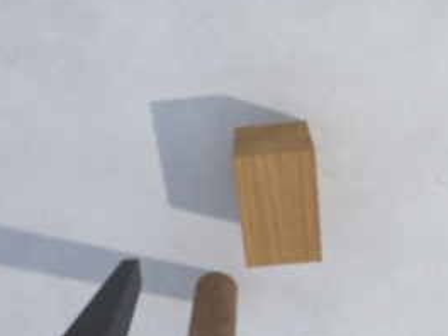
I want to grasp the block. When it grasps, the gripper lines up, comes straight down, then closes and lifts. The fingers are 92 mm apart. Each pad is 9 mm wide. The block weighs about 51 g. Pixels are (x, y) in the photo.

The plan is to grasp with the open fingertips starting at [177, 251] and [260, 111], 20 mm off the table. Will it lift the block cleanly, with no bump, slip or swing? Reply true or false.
false
